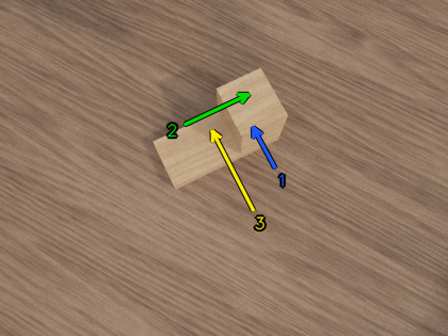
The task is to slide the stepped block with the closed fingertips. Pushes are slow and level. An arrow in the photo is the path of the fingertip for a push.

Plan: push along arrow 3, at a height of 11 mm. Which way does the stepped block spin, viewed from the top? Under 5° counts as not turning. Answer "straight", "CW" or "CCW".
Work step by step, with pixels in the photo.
The push goes from (253, 210) to (212, 131).
In the photo, it goes mostly up.
The center of mass is at (234, 125). Projected to the push's height, it's at (234, 130).
The push's line passes left of the center of mass.
Pushing up, left of the center of mass, turns it clockwise.
Answer: CW
